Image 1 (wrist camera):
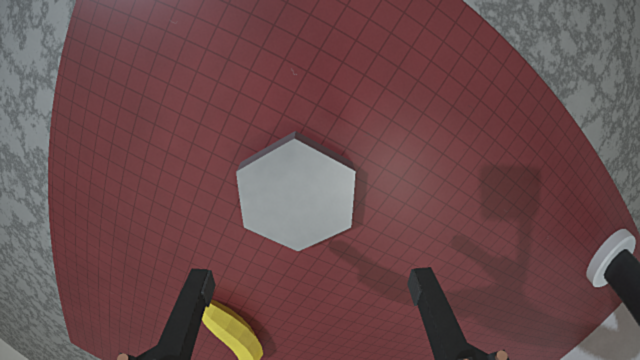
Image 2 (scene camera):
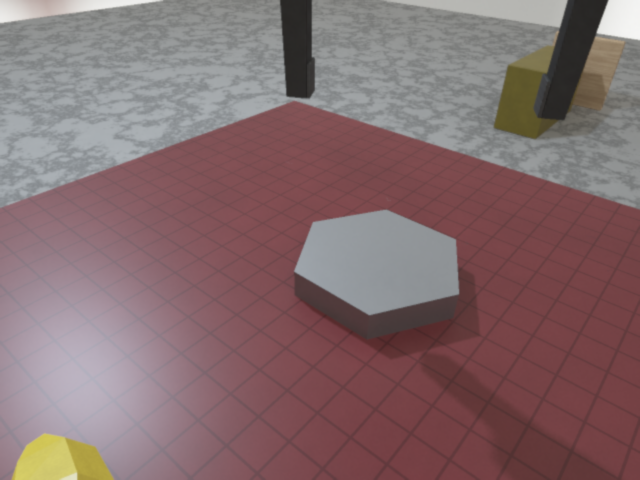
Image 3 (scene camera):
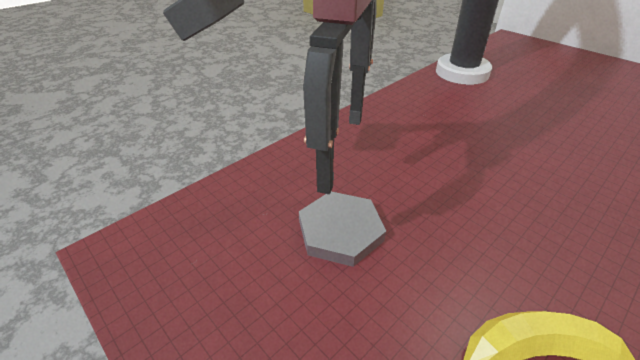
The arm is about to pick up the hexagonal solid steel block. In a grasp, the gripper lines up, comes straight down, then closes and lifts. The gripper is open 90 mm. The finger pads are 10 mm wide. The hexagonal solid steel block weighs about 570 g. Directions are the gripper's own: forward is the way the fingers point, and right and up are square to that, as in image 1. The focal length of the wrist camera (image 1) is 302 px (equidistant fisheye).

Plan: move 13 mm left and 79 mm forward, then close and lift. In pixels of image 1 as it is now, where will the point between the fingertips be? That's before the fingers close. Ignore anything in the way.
(291, 191)

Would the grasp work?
Yes
